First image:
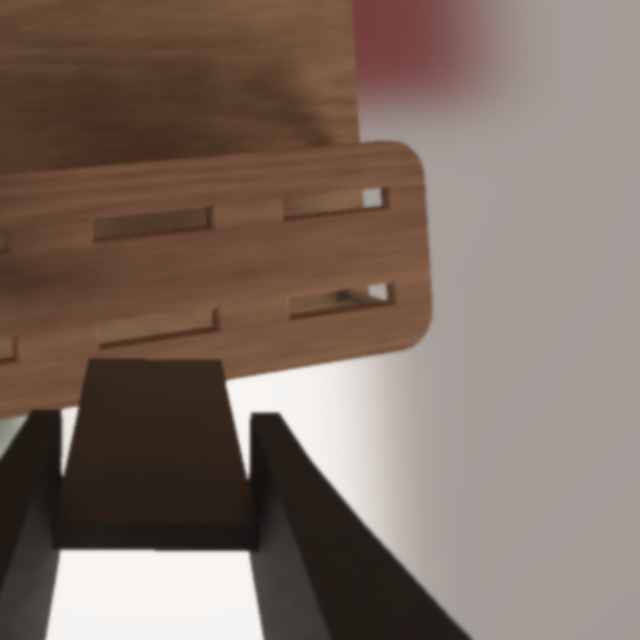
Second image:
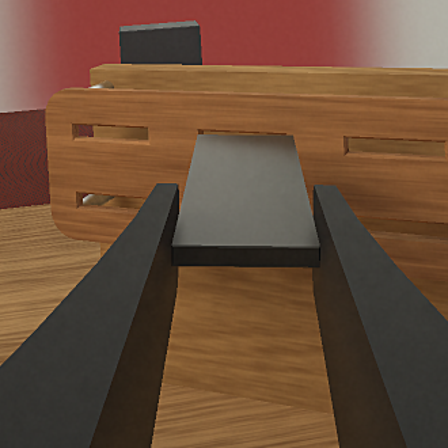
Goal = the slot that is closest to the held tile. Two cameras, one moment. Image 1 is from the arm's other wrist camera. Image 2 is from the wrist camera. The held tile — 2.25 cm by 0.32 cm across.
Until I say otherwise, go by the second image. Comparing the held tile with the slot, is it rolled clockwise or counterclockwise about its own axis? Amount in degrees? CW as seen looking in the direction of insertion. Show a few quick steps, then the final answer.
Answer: Across its tip, its midline runs from x=197, y=141 to x=293, y=142
Matched to the slot, that would run from x=197, y=144 to x=293, y=139
So it's rolled about 4° clockwise
Final answer: clockwise, 4 deg

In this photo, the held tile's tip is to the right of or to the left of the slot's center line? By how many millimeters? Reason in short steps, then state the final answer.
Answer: Tip at x=245, y=141, slot at x=241, y=140
Gap along the axis ≈ 11.9 mm
Pushed straight in, it lands at x=261, y=127
Its miss has a component of 20.0 px right
Scale that way ≈ 3.75 px/mm
Offset = 20.0 / 3.75 = 5.3 mm
Final answer: right, 5.3 mm

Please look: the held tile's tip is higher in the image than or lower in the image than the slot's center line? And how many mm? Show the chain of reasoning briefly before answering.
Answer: Tip at x=245, y=141, slot at x=241, y=140
Gap along the axis ≈ 11.9 mm
Pushed straight in, it lands at x=261, y=127
Its miss has a component of 15.4 px toward the top of the picture
Scale that way ≈ 3.92 px/mm
Offset = 15.4 / 3.92 = 3.9 mm
Final answer: higher, 3.9 mm

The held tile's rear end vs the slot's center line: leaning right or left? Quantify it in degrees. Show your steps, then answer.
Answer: Tip at x=245, y=141
50 mm back along its center line: x=245, y=226
If it were straight, that would be at x=145, y=227
The difference has a component of 94.3 px right
At about 5.46 px/mm, that's 94.3 / 5.46 = 17.3 mm
Its rear end leans asin(17.3 / 50) = 20° that way, so its tip points left
Final answer: right, 20 deg
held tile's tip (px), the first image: x=154, y=368
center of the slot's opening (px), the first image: x=159, y=327
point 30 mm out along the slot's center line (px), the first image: x=227, y=368
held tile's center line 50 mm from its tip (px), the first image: x=155, y=492
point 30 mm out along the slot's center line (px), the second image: x=193, y=181
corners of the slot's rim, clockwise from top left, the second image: x=200, y=131, x=284, y=135, x=285, y=150, x=200, y=145
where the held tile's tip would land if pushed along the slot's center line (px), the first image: x=132, y=351
